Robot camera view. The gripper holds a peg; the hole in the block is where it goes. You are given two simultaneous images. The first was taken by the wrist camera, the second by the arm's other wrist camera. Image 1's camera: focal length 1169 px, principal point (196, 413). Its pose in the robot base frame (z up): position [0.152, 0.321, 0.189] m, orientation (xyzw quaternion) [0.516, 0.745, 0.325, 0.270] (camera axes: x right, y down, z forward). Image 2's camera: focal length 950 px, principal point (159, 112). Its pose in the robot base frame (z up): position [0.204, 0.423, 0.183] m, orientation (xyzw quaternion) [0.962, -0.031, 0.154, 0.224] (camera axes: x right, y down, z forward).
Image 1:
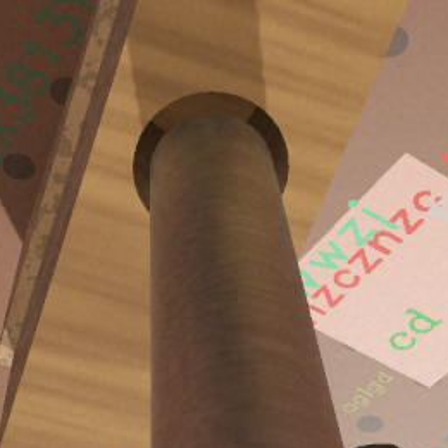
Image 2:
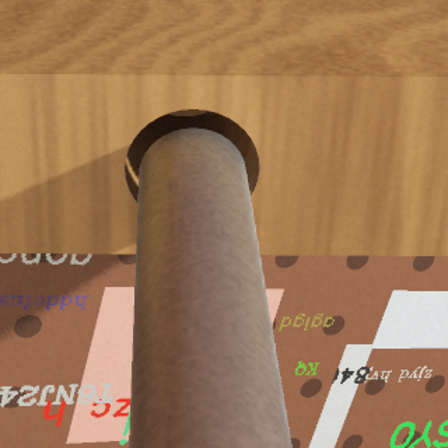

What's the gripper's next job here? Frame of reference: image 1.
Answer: It's lined up and straight, so slide it straight in.
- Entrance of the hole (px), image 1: (211, 168)
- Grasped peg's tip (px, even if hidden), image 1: (211, 169)
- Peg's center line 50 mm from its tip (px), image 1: (233, 350)
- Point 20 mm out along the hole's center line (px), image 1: (218, 228)
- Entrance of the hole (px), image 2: (192, 169)
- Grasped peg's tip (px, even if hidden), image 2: (192, 170)
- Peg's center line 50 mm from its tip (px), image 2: (206, 391)
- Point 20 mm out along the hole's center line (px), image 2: (196, 239)
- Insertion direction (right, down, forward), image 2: [0.00, -0.44, 0.90]
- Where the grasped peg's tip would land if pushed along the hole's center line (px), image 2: (192, 169)
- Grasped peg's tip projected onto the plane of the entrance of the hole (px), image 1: (211, 168)
